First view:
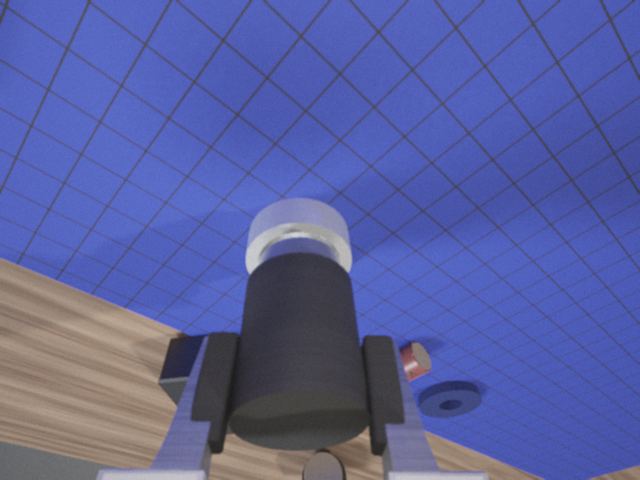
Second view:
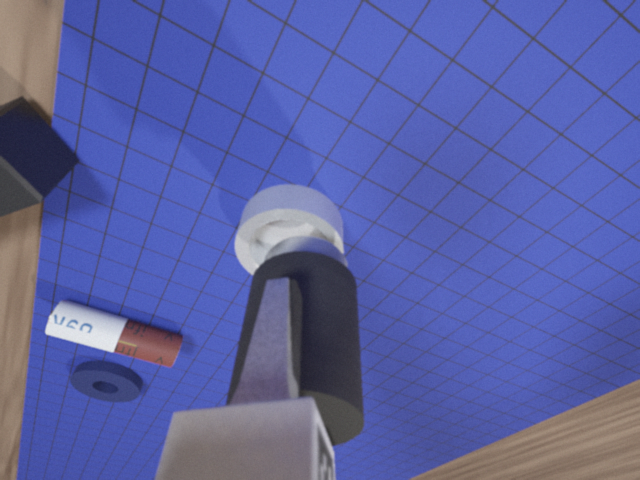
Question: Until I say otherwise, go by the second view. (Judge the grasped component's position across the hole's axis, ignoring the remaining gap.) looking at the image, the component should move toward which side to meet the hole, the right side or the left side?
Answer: the left side
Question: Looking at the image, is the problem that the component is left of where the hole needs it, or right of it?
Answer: It's right of it.
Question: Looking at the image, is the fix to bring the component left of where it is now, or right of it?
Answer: The fix is to bring it left.
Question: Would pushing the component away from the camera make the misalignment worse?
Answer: No
